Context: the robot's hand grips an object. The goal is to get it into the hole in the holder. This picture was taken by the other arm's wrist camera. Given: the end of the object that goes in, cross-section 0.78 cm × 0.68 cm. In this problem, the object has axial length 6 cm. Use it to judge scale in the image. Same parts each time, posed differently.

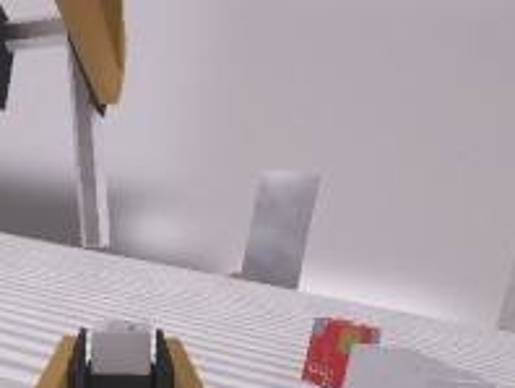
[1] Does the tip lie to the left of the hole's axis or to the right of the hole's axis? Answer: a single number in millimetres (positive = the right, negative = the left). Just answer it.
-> -6.9
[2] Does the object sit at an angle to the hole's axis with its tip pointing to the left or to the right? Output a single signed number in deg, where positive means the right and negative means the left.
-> 5
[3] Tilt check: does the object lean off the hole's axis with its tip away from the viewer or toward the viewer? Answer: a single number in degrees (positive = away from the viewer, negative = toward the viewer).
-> 0
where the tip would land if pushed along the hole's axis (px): (95, 311)

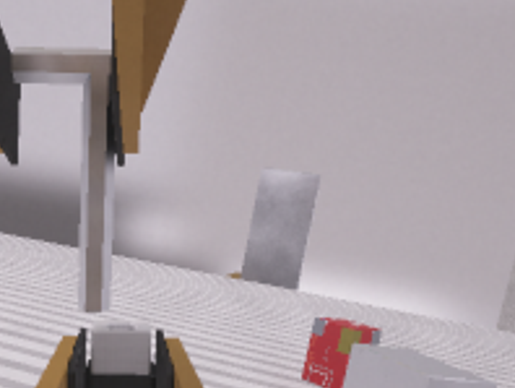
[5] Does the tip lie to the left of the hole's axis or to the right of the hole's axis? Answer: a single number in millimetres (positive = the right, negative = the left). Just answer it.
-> -6.8
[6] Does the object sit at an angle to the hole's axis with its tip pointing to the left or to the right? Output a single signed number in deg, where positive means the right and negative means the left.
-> -1
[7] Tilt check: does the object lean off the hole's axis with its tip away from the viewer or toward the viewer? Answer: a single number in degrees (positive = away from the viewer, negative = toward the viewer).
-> 0
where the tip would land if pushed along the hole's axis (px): (93, 328)

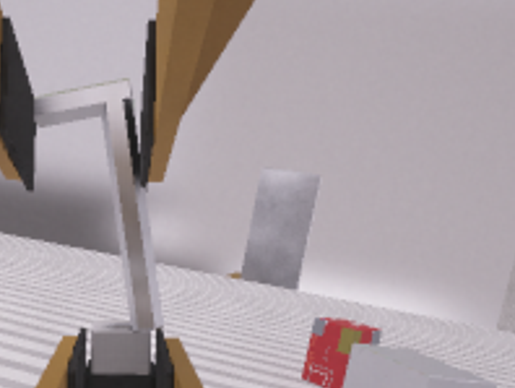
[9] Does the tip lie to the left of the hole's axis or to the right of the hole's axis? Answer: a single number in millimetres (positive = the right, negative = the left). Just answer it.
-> 6.5
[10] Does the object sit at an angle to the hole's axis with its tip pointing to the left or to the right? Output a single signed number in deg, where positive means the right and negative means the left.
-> 9
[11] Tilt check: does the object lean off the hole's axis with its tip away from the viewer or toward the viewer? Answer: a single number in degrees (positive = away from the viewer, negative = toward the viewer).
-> -12
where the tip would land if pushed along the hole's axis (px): (148, 334)

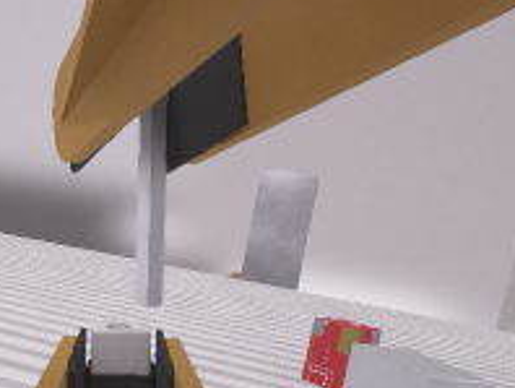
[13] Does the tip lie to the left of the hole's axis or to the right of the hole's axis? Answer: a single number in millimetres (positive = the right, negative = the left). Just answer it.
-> 7.0
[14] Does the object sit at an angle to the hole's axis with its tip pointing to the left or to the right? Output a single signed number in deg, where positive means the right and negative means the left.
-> 0
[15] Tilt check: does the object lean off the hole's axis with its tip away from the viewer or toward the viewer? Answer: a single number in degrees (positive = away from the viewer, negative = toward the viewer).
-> 0
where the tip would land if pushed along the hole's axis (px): (149, 319)

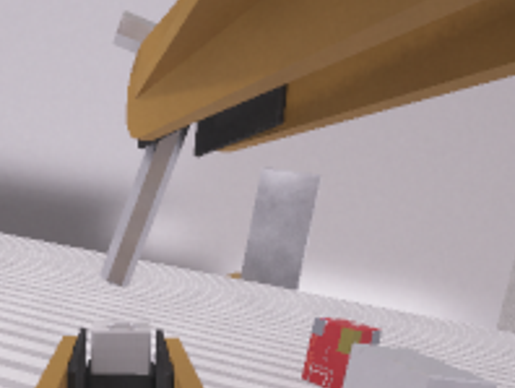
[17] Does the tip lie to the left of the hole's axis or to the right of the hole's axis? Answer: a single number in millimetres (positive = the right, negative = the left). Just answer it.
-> -2.2
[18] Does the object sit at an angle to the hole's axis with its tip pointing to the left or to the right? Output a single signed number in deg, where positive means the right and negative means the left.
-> -20
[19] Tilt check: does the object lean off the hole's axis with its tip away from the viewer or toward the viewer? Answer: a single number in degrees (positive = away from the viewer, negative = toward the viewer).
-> 0
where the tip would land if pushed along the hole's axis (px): (112, 324)

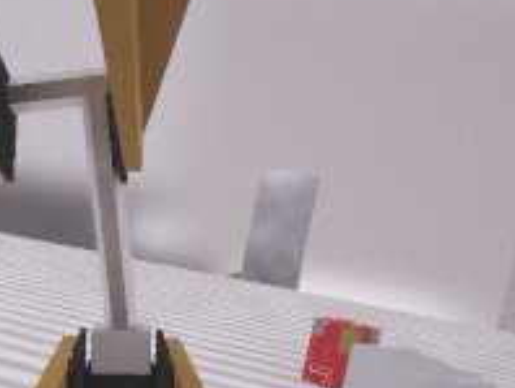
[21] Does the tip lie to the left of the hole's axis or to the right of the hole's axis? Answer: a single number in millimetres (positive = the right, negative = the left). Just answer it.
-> 0.1
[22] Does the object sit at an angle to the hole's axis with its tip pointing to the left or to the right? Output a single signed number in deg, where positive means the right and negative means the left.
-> 7
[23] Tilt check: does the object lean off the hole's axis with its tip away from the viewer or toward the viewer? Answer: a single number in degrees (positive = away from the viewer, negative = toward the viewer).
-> 4
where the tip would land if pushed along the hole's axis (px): (121, 328)
